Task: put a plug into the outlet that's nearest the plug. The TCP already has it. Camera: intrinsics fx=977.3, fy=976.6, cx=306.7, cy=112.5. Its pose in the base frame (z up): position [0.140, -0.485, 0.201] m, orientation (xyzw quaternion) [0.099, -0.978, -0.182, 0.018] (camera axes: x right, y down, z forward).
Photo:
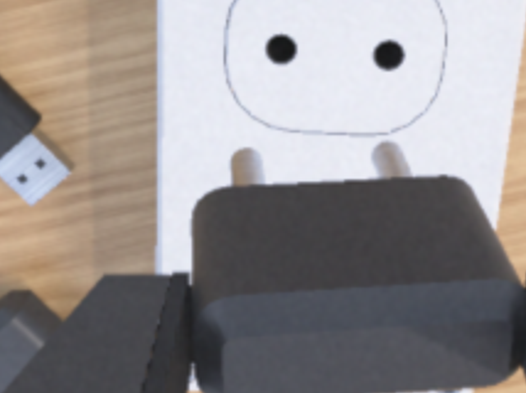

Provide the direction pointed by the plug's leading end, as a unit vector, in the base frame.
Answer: [0.13, -0.06, -0.99]
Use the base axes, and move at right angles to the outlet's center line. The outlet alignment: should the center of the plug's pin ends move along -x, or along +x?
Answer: -x
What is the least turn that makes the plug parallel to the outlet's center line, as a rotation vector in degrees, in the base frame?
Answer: [3, 7, 0]
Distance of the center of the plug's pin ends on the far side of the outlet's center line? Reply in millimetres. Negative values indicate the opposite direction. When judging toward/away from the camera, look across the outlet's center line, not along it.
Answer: +1
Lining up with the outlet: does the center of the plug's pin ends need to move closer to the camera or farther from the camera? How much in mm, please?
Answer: closer, 1 mm
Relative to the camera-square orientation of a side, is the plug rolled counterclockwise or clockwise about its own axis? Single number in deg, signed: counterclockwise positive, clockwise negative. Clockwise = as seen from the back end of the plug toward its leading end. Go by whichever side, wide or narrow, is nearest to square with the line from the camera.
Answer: -13
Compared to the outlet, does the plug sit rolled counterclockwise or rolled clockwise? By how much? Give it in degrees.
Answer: counterclockwise, 3°
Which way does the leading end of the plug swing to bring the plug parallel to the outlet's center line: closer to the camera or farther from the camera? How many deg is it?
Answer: farther, 5°
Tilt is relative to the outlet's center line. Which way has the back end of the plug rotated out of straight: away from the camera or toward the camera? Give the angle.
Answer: Away from the camera, 5°
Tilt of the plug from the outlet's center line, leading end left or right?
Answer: left
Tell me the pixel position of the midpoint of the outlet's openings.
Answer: [335, 52]
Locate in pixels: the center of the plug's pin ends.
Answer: [316, 156]
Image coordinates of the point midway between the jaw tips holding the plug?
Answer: [357, 313]
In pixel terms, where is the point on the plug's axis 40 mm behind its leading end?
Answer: [365, 349]
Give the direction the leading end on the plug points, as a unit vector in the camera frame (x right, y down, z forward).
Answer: [-0.11, -0.43, 0.89]
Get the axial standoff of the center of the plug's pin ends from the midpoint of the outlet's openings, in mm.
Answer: 44 mm
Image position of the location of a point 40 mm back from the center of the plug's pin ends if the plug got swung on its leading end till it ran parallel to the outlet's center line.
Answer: [320, 322]
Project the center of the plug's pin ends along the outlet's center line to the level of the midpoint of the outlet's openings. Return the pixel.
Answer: [314, 56]
